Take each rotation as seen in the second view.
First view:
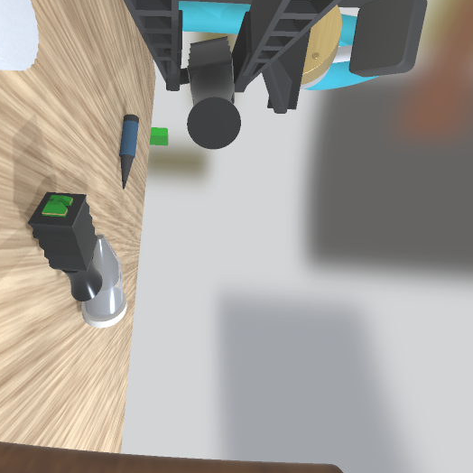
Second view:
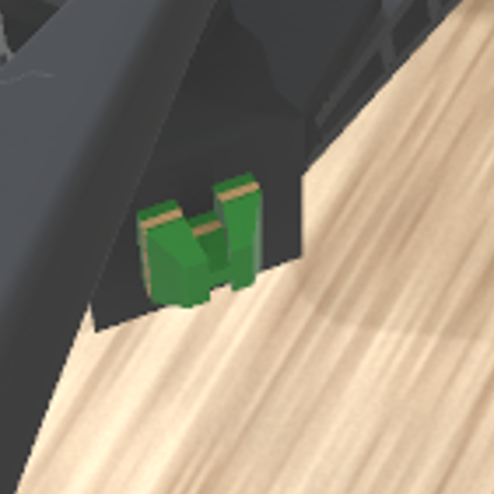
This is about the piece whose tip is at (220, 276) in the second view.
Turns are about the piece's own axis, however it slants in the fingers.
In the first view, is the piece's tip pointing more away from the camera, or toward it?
away

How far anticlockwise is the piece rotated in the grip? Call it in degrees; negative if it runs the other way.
-13

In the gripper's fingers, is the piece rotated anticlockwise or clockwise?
clockwise
